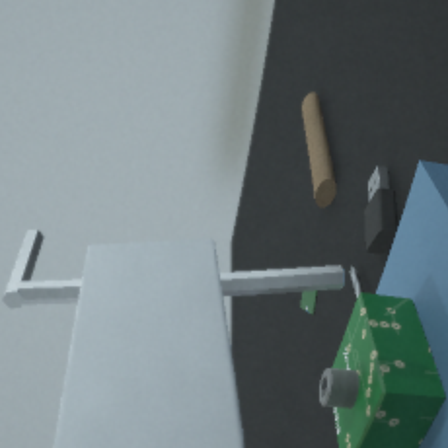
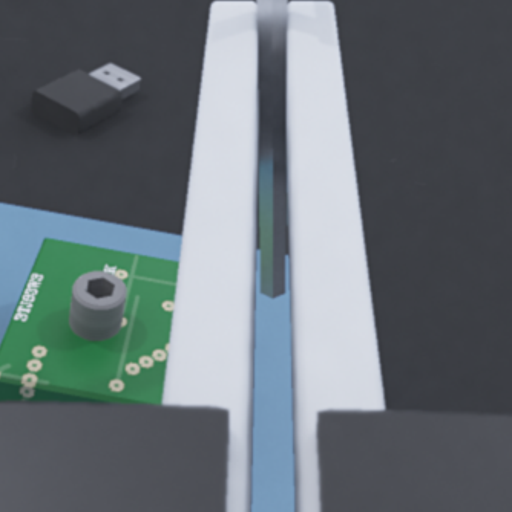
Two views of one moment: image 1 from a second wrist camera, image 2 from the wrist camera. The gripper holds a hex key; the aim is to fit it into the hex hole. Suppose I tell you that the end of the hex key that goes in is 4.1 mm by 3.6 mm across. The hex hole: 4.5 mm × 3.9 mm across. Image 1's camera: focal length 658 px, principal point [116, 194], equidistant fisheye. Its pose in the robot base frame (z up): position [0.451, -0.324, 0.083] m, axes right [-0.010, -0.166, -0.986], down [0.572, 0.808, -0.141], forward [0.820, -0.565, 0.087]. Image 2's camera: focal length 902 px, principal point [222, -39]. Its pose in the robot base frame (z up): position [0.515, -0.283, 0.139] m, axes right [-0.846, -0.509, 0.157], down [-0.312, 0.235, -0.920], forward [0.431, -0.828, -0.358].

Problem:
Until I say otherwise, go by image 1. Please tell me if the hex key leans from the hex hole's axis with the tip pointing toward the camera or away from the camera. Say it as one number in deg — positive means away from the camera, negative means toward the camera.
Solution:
-2.4

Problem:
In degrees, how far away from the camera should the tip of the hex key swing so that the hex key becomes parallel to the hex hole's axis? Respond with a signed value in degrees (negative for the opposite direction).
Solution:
2.4

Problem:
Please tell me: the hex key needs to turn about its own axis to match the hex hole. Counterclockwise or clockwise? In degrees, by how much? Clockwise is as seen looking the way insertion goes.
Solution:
Clockwise, 2.0°

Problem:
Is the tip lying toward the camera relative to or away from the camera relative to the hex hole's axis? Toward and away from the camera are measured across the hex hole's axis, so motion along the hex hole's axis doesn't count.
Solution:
Toward

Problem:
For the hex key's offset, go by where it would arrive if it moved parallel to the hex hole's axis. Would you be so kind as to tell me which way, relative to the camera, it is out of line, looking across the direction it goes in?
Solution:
Toward the camera

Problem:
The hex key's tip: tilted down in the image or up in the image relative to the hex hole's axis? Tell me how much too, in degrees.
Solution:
Up, 11.0°

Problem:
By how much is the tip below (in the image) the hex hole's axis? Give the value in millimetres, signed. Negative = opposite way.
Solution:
-20.6

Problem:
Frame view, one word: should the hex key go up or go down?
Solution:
down
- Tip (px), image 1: [342, 276]
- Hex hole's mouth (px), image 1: [324, 386]
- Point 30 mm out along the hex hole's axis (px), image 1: [172, 367]
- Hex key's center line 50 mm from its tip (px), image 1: [60, 292]
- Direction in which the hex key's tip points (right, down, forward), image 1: [0.99, -0.06, -0.09]
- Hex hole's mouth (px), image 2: [100, 287]
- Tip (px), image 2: [272, 289]
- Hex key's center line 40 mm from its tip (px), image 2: [272, 47]
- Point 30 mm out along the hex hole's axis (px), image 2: [125, 104]
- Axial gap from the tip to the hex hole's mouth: 2.8 mm
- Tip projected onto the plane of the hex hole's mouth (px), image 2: [269, 304]
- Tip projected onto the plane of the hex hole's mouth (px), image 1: [357, 278]

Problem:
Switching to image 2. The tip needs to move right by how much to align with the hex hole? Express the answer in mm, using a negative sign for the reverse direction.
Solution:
-24.1

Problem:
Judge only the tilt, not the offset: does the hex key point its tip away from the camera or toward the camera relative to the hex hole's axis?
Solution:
Away

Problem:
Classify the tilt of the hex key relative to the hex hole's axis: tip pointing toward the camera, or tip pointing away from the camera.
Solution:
Away
